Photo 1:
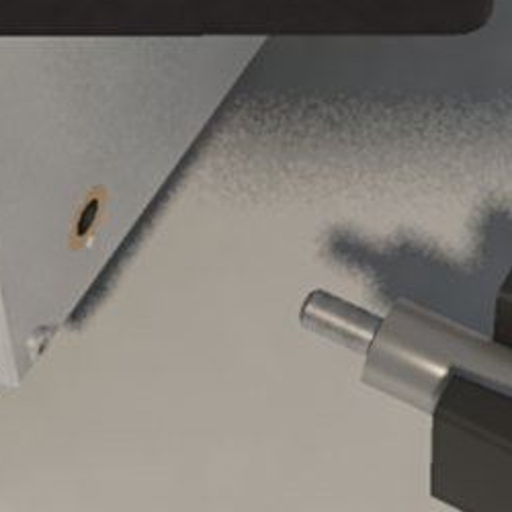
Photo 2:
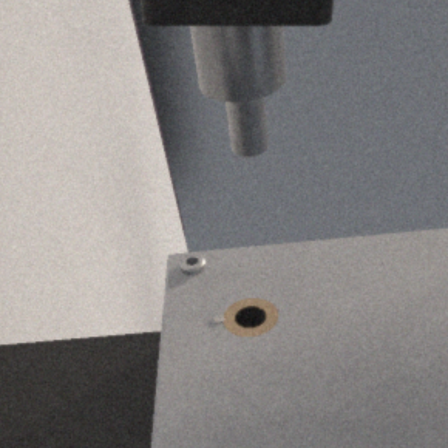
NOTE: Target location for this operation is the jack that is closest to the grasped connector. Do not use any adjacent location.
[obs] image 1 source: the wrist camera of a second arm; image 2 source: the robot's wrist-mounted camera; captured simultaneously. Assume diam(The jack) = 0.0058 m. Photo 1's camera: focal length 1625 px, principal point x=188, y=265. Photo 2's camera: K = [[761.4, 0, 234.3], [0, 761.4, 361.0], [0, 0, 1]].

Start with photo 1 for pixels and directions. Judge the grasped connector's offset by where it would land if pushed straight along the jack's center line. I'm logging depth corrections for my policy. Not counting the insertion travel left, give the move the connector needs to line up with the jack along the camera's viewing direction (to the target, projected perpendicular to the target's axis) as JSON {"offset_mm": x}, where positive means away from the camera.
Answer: {"offset_mm": 3}
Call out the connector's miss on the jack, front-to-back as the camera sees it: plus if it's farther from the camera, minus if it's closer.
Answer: -3 mm
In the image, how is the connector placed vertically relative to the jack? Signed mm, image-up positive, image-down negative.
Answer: +2 mm
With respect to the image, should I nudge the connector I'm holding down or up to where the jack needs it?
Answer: down
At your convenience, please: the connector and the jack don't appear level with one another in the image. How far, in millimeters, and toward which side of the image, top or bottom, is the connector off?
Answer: Toward the top, 2 mm
